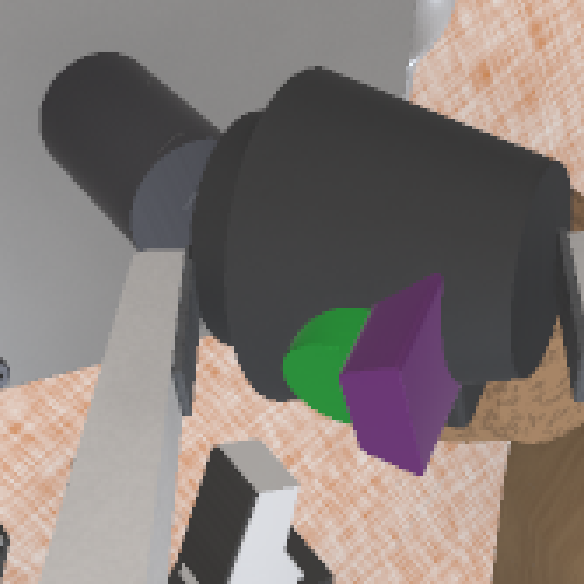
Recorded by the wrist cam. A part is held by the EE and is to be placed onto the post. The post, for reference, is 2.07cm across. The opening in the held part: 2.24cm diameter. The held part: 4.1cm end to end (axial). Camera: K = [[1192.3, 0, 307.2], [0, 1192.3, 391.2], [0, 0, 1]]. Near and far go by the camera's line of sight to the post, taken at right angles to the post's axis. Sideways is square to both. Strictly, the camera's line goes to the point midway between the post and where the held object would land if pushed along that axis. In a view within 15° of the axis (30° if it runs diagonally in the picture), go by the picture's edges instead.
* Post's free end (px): (198, 208)

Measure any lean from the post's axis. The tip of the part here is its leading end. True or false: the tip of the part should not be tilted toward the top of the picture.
False

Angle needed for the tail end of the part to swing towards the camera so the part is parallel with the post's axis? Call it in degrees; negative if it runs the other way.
16.9

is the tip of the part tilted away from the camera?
no

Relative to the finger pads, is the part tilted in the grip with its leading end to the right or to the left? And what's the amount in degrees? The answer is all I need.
66.2° left
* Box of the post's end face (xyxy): [131, 139, 262, 273]

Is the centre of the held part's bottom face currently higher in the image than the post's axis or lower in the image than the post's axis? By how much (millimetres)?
2.5 mm higher

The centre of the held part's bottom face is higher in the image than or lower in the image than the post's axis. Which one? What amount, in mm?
2.5 mm higher
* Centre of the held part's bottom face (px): (249, 230)
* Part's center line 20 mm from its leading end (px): (383, 249)
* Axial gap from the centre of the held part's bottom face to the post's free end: 9.1 mm
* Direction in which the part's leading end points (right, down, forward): [-0.90, -0.18, 0.40]

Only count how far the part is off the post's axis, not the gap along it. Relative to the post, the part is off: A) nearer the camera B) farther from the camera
B

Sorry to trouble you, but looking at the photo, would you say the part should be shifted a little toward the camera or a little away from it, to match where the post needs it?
toward
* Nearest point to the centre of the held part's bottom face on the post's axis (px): (228, 236)
